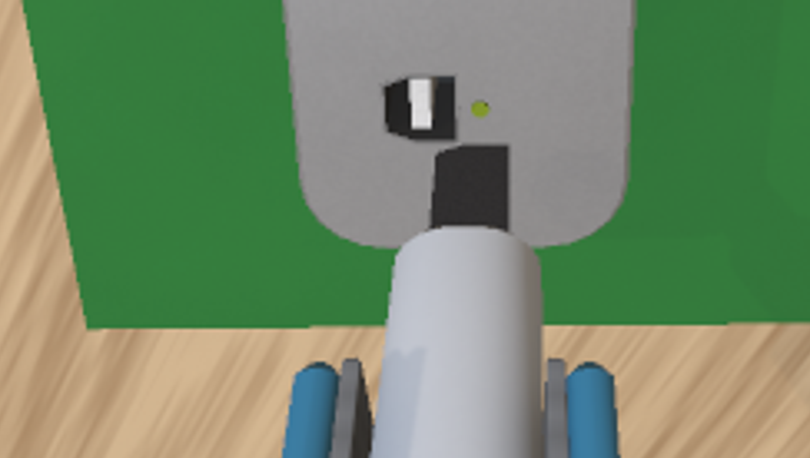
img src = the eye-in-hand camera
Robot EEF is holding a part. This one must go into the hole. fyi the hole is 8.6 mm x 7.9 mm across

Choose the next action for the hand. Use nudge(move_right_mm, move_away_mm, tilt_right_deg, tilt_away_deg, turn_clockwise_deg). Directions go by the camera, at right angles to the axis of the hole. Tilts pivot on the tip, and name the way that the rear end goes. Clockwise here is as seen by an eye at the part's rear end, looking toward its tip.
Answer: nudge(-6.2, 2.2, 0, -11, 0)

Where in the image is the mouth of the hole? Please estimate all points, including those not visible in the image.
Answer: [420, 108]

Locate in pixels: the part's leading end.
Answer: [473, 170]

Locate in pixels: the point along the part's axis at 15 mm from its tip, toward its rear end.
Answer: [466, 302]

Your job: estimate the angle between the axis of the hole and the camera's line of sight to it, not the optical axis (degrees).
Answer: 35

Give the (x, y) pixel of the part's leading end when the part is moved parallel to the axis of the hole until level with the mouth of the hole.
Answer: [477, 96]

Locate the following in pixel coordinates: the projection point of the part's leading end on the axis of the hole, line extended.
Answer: [410, 183]
